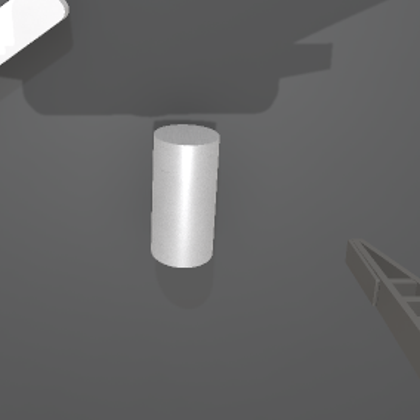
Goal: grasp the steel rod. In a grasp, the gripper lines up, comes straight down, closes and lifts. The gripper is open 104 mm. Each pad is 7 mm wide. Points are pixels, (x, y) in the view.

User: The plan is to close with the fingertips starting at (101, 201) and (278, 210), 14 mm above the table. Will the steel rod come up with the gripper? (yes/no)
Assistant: yes
